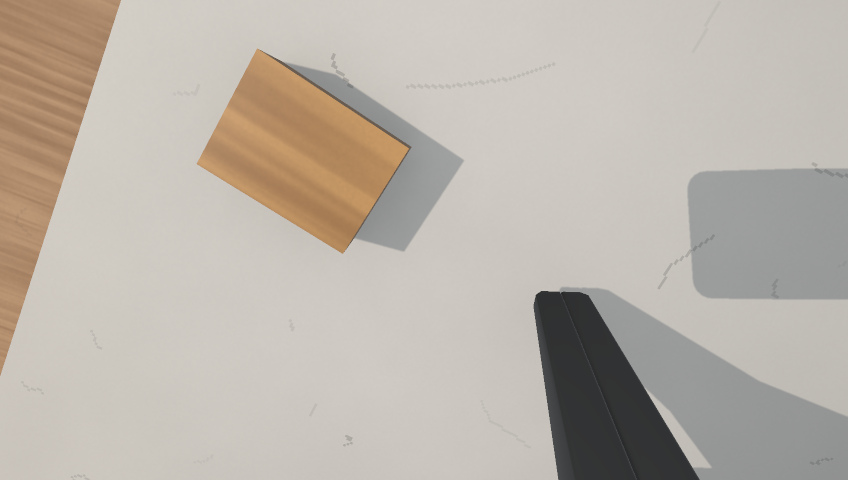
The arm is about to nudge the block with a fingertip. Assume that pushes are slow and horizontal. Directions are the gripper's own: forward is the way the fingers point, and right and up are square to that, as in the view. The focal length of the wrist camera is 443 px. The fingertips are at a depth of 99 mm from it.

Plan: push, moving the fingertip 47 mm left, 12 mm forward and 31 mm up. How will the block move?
It slides, and turns counterclockwise by about 20° (seen from above).
